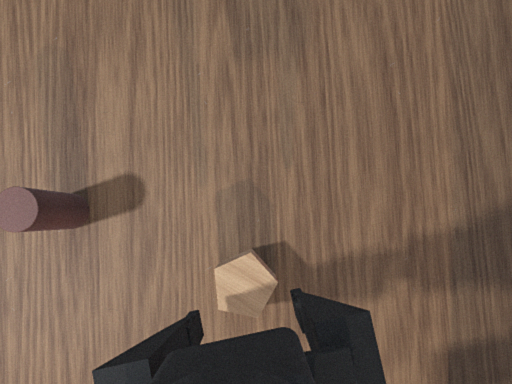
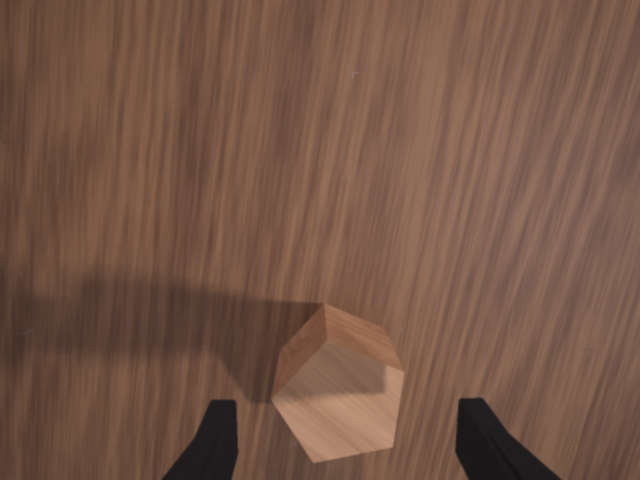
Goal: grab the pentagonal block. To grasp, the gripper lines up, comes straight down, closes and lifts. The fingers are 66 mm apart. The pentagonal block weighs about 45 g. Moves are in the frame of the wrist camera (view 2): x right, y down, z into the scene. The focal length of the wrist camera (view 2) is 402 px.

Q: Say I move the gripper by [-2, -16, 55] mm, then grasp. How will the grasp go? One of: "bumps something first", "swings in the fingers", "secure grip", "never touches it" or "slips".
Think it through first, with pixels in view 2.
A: Open fingertips: [258, 332] and [408, 332]
Their height above the table: 17 mm
Way in: clear.
The fingers overlap it by 25 mm from their tips.
Width at the pads: 42 mm
Once gripped, the pads press on it about 20° from head-on.
Weight: about 45 g
Center of mass: [338, 377], 19 mm horizontally from the middle of where it's gripped
The pads can hold that.
Answer: secure grip

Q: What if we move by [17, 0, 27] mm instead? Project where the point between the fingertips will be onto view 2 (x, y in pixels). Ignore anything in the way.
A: [387, 392]

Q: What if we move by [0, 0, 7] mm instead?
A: [346, 417]

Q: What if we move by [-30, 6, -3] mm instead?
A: [247, 452]

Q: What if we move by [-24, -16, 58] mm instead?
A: [283, 331]

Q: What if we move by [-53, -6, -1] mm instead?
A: [171, 407]

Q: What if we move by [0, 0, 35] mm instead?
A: [341, 385]
